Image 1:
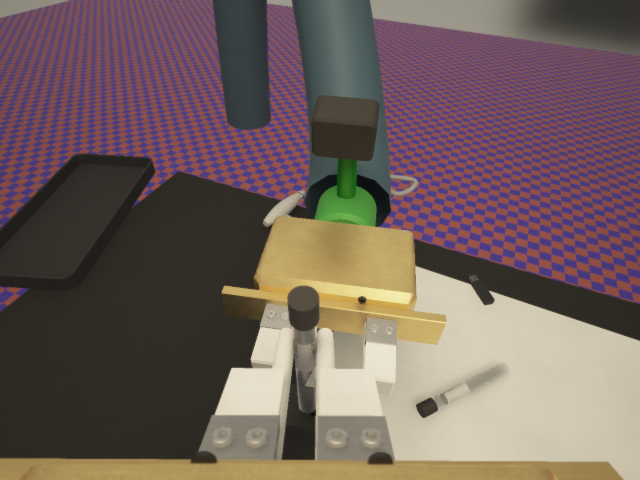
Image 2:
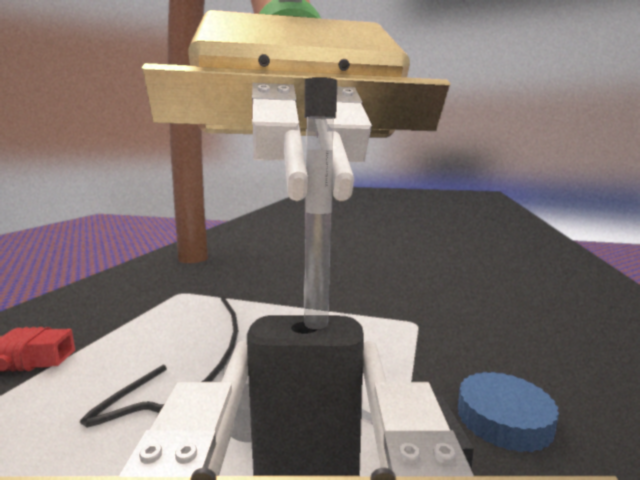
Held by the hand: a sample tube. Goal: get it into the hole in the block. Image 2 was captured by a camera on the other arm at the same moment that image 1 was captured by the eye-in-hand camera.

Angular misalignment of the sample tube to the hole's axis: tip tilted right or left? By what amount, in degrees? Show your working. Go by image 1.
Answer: Tip at (307, 405)
50 mm back along its center line: (305, 348)
If it were straight, that would be at (308, 345)
The difference has a component of 3.2 px left
At about 2.72 px/mm, that's 3.2 / 2.72 = 1.2 mm
Its rear end leans asin(1.2 / 50) = 1° that way, so its tip points right
Answer: Right, 1°
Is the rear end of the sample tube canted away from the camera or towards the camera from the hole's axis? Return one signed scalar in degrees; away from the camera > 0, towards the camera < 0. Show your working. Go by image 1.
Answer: If it were straight, the sample tube would be seen about 24° from end-on
It's seen about 23° from end-on
Its rear end leans 24 - 23 = 1° towards the camera, so its tip points away from the camera
Answer: -1
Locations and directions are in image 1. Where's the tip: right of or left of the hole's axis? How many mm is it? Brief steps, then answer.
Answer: Tip at (307, 405), hole at (316, 406)
Gap along the axis ≈ 0.9 mm
Pushed straight in, it lands at (307, 406)
Its miss has a component of 8.6 px left
Scale that way ≈ 2.19 px/mm
Offset = 8.6 / 2.19 = 3.9 mm
Answer: Left, 3.9 mm
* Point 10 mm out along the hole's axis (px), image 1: (316, 396)
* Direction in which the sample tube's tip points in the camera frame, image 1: [0.00, 0.71, 0.70]
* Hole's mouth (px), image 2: (304, 327)
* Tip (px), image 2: (316, 324)
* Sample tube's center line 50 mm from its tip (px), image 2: (319, 179)
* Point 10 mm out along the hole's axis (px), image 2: (304, 300)
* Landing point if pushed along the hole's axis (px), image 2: (316, 326)
